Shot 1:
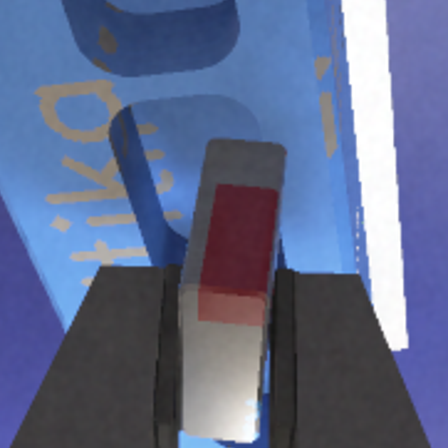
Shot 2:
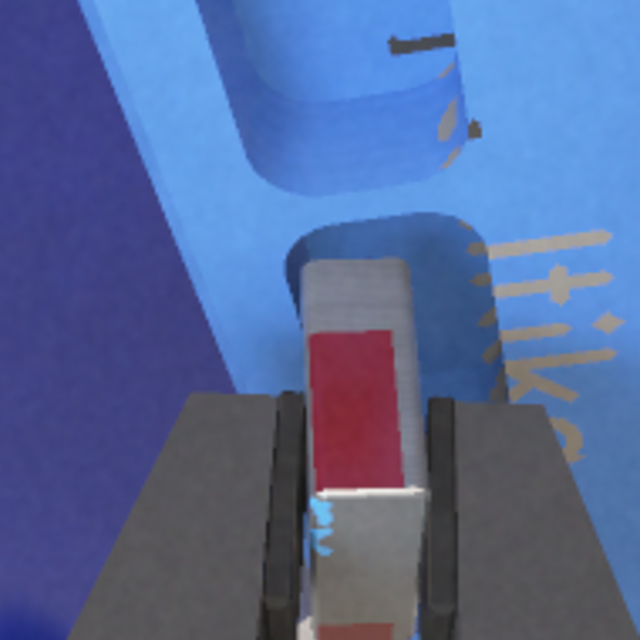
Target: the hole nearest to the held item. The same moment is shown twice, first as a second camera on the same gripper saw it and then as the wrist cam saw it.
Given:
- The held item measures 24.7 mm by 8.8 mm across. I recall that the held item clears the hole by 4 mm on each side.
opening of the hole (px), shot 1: (203, 209)
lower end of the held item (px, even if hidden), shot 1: (243, 222)
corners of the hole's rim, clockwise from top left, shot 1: (96, 105), (252, 88), (292, 296), (165, 305)
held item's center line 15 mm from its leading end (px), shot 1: (229, 316)
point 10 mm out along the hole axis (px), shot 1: (196, 273)
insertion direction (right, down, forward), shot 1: [0.07, -0.80, 0.59]
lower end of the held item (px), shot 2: (353, 351)
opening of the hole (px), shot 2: (406, 351)
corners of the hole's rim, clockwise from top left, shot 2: (270, 232), (480, 203), (517, 449), (347, 468)
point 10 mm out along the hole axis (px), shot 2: (408, 441)
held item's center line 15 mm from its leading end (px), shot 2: (362, 495)
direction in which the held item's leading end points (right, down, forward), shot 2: [-0.05, -0.86, 0.51]
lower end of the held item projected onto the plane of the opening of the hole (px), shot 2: (353, 344)
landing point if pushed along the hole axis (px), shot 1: (243, 217)

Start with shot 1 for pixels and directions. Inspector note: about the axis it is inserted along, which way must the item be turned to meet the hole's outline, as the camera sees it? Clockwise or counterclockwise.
counterclockwise

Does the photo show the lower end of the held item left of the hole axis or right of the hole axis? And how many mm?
4.7 mm right

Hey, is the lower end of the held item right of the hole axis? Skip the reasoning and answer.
yes

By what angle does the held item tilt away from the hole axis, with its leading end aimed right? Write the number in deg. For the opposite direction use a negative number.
2.7

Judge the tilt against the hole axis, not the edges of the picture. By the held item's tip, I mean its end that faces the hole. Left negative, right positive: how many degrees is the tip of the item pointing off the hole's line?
2.7°

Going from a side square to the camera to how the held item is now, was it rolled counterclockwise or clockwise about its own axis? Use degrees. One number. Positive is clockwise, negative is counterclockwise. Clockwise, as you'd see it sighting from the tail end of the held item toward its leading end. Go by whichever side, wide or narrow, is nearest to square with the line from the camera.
-4.0

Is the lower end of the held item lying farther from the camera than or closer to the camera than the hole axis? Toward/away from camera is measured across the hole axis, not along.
farther

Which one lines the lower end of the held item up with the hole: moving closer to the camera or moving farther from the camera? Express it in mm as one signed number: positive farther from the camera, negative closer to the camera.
-0.7

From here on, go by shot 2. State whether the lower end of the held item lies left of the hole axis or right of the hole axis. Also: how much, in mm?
4.7 mm left

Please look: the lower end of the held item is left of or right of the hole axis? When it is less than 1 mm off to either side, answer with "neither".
left
